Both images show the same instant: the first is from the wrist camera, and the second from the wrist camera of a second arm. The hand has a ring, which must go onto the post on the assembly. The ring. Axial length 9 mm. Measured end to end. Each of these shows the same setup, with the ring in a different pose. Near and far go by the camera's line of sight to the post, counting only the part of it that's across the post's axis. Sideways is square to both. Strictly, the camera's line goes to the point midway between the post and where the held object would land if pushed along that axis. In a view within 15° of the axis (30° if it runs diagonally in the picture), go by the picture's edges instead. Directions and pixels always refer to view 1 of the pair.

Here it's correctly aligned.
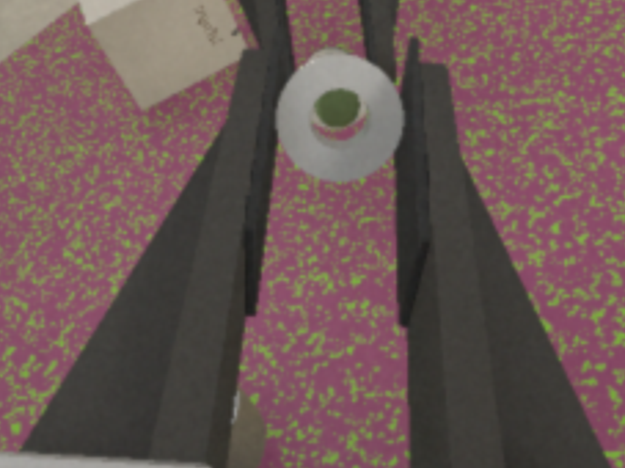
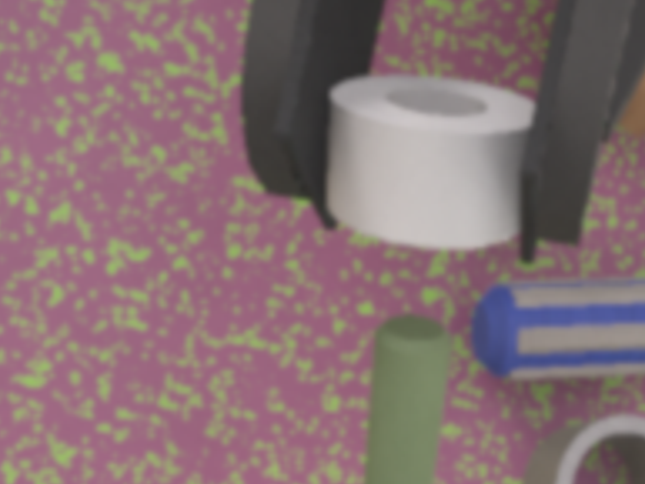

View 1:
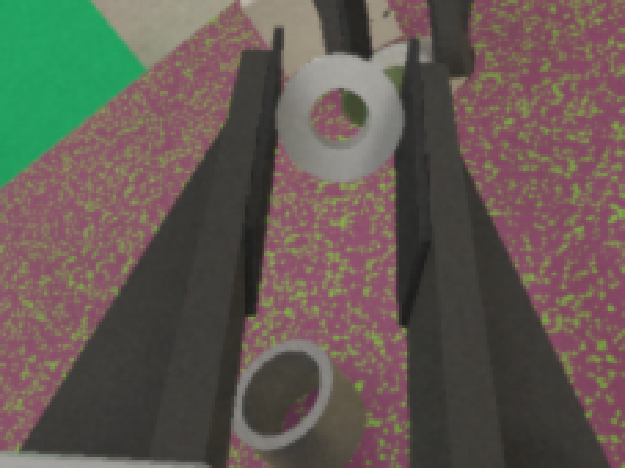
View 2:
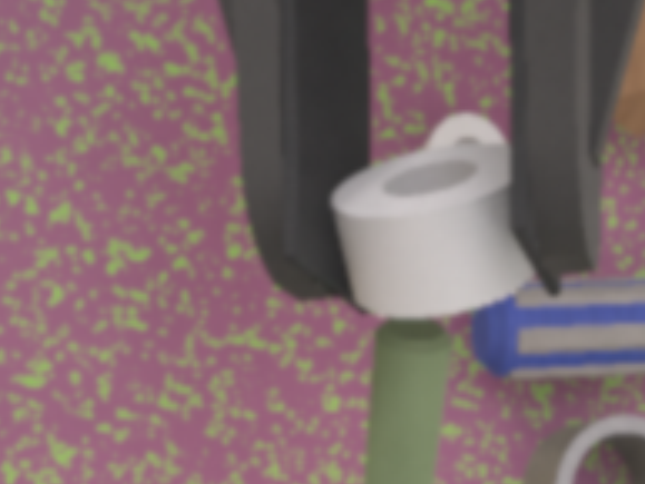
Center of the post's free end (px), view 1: (362, 103)
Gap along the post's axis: 5 mm

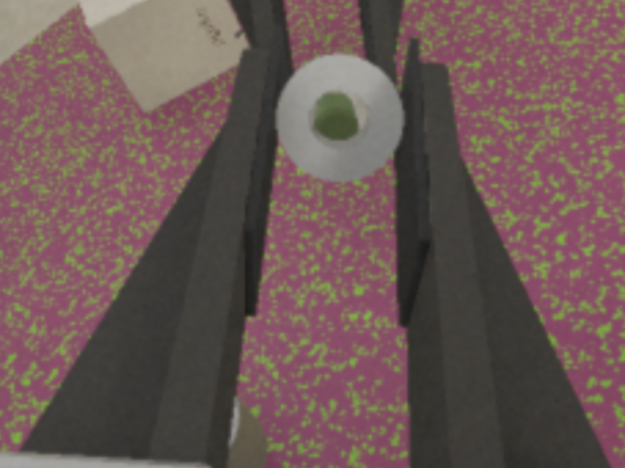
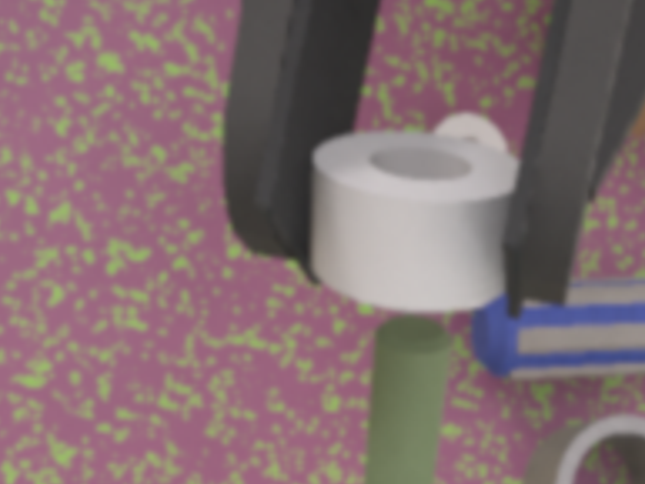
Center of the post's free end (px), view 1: (336, 131)
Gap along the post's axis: 7 mm

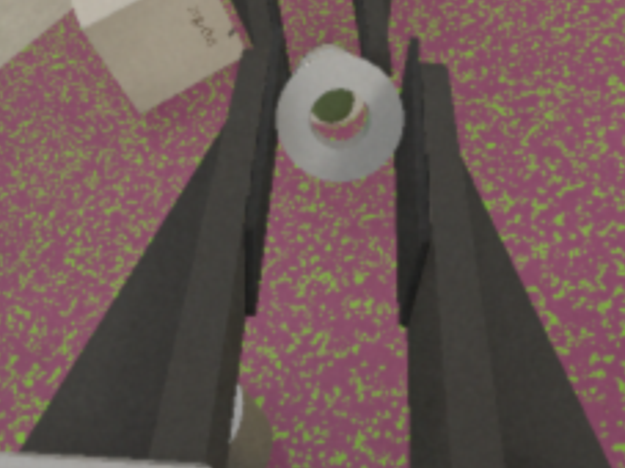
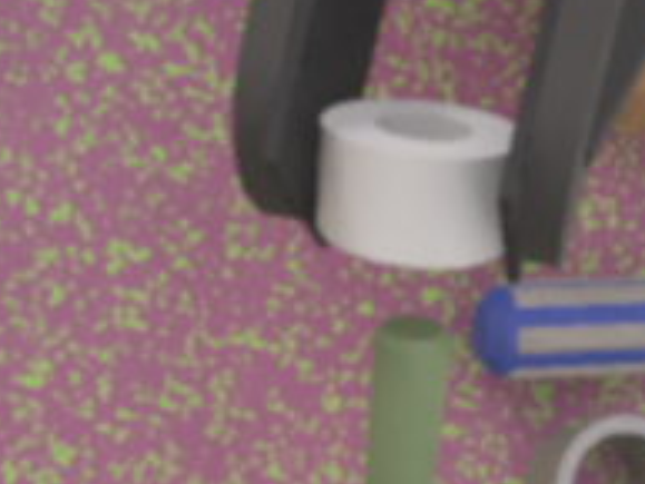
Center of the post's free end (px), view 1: (331, 100)
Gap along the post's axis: 8 mm

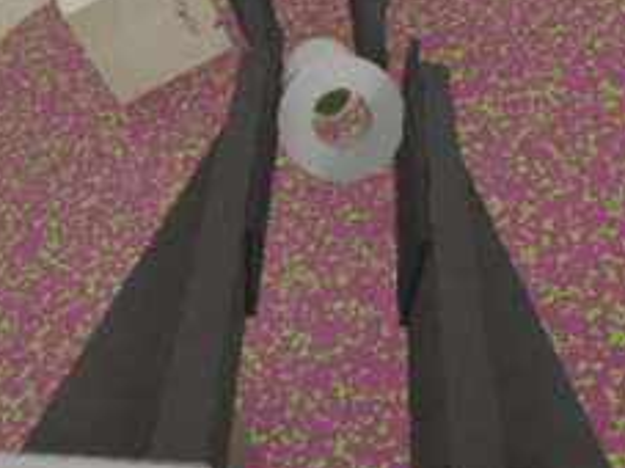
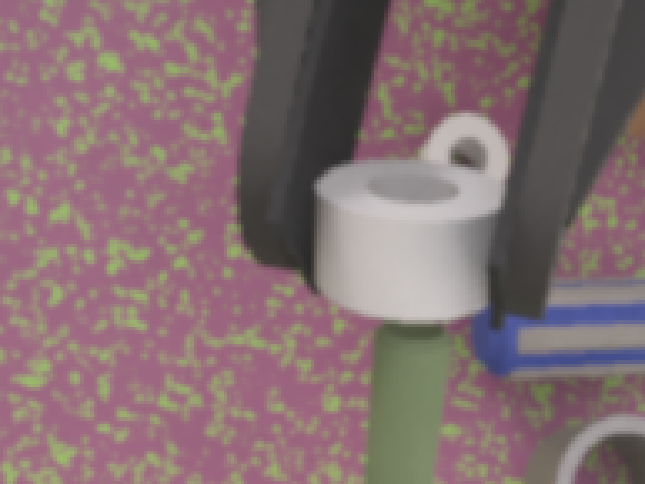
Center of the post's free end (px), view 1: (327, 91)
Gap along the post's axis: 3 mm

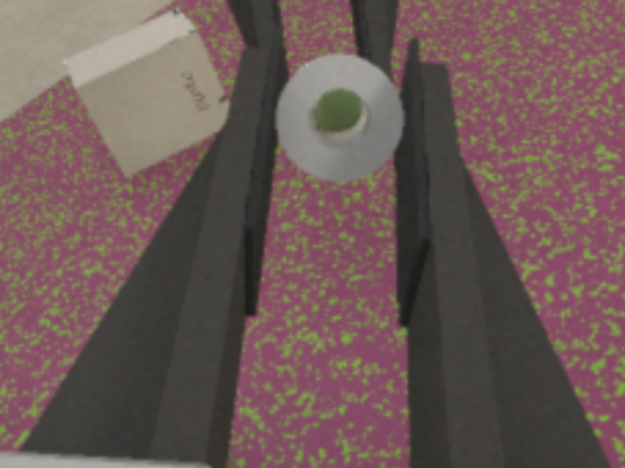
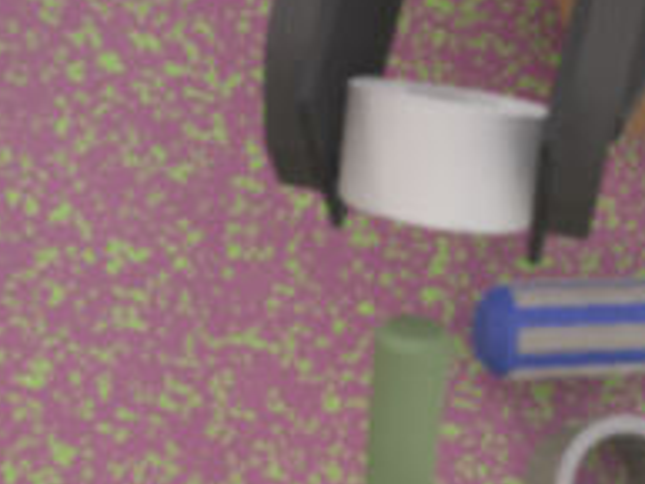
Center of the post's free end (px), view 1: (340, 108)
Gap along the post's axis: 10 mm
